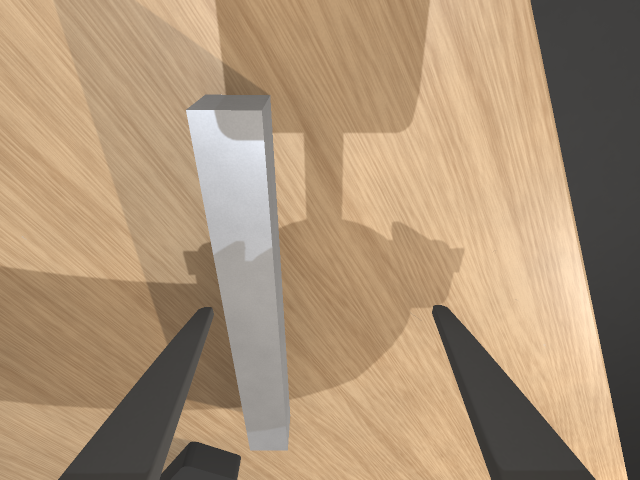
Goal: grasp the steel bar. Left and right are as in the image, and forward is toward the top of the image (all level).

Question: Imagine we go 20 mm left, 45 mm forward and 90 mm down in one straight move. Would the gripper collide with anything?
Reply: Yes
